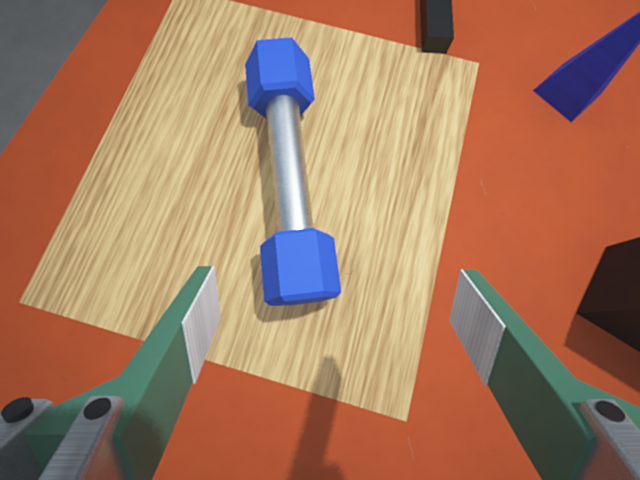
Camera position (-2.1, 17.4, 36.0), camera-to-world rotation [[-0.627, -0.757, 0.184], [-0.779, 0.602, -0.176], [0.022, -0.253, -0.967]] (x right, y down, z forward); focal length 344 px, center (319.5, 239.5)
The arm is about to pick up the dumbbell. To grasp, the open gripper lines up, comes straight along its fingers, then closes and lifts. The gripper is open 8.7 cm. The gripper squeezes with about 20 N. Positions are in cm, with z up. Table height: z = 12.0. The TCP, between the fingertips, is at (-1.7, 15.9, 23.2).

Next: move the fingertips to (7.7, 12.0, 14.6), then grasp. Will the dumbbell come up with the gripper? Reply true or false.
true

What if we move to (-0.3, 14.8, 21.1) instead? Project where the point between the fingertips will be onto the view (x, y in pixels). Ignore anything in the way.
(332, 259)

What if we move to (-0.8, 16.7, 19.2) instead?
(306, 298)

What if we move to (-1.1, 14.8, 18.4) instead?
(338, 281)

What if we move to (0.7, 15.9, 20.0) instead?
(301, 260)

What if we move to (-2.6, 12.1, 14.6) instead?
(382, 280)

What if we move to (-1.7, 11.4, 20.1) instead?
(405, 241)

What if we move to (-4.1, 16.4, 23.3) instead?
(369, 357)
